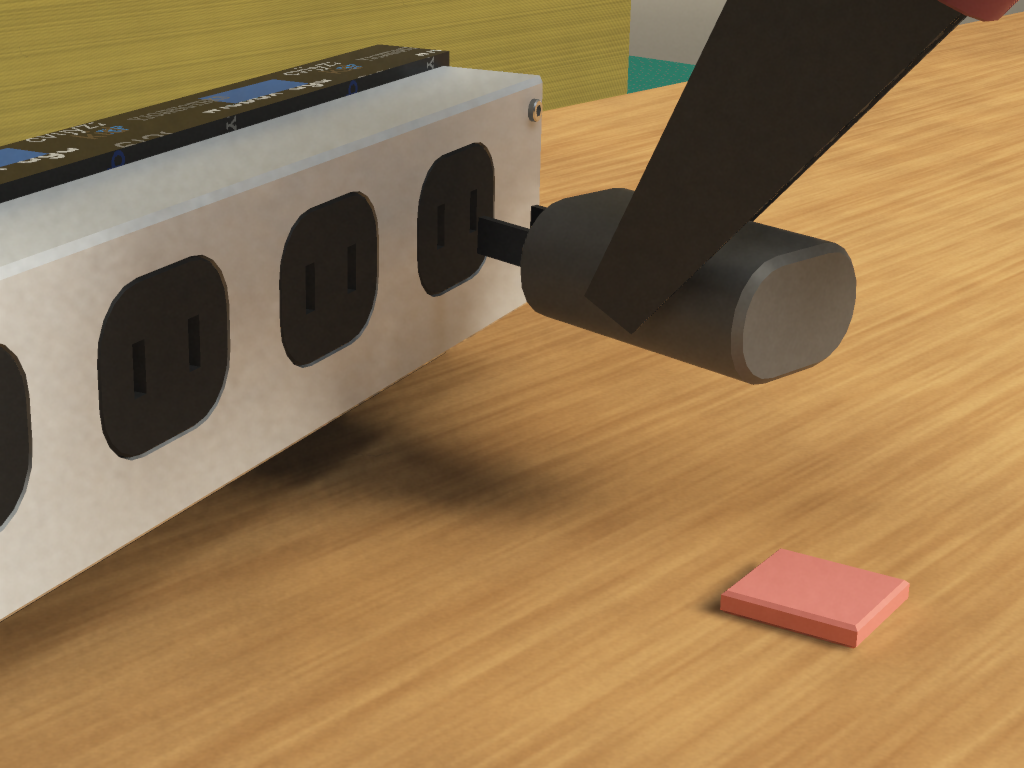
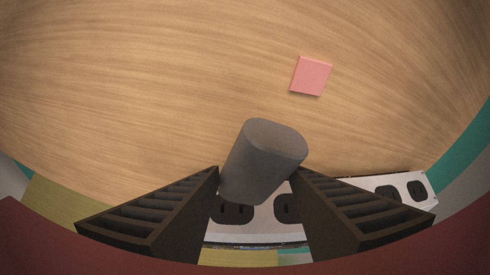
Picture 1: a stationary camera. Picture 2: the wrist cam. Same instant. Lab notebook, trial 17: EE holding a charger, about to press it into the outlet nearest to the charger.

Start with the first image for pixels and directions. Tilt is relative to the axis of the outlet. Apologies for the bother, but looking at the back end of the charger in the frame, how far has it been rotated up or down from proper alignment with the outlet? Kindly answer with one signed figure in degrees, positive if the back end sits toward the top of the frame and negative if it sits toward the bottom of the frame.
-6°
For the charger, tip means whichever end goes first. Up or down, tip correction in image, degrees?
Down 6°
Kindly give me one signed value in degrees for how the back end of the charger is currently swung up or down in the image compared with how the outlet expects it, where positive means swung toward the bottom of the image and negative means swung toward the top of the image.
+6°
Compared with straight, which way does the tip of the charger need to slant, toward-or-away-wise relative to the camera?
Toward the camera
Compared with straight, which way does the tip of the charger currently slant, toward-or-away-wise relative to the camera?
Away from the camera
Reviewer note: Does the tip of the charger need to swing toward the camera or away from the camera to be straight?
The tip needs to swing 19° toward the camera.
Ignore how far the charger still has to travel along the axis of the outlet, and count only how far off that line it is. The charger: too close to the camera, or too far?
Too close
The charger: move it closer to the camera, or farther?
Farther
